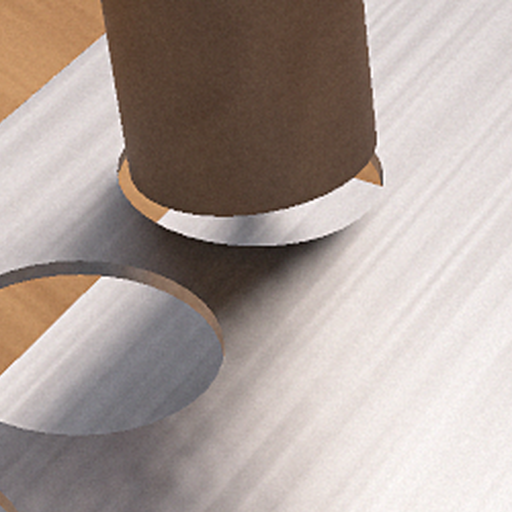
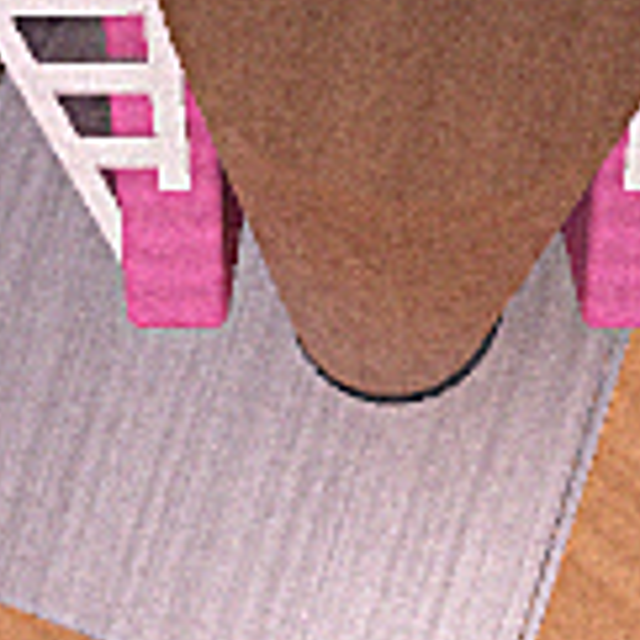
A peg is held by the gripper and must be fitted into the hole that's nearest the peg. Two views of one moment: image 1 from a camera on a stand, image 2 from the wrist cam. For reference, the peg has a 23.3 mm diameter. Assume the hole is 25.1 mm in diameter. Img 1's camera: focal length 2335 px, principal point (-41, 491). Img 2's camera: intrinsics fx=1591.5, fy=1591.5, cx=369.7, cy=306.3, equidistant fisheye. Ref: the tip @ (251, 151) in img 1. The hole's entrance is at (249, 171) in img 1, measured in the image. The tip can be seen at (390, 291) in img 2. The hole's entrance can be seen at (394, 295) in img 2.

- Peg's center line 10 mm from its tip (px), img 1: (239, 56)
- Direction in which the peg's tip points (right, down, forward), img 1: [0.19, 0.79, 0.58]
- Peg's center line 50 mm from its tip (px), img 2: (398, 210)
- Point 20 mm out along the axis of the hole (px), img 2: (363, 265)
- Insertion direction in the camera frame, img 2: [0.17, 0.15, 0.97]
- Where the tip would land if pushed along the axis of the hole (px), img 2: (393, 294)
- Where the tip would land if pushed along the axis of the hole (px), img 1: (250, 171)

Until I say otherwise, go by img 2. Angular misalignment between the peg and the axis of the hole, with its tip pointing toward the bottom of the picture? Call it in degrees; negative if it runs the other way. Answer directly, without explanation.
-1

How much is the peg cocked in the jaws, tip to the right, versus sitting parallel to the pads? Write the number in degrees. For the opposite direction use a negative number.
0

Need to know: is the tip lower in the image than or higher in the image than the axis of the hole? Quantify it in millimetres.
0.0 mm
